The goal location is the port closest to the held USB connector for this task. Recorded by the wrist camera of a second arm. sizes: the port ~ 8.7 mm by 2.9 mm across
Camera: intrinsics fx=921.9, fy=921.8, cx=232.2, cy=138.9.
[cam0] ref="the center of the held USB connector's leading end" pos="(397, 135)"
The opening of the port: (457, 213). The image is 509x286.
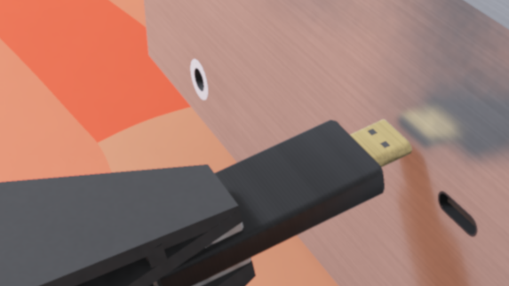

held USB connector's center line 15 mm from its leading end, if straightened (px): (313, 162)
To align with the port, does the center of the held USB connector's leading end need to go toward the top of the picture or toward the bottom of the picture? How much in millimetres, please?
14 mm down
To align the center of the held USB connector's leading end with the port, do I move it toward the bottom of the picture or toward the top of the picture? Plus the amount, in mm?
14 mm down
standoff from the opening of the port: 1 mm
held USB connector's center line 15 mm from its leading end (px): (313, 175)
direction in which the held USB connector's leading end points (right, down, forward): [0.89, -0.40, 0.22]
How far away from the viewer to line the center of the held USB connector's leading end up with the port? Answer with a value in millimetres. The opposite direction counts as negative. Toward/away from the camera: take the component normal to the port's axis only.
-6
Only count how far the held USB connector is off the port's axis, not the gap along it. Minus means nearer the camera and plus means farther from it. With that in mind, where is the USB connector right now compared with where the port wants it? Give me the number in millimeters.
+6 mm
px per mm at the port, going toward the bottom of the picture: 6.9
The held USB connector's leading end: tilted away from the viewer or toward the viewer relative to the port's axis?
toward
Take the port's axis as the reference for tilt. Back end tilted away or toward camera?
away
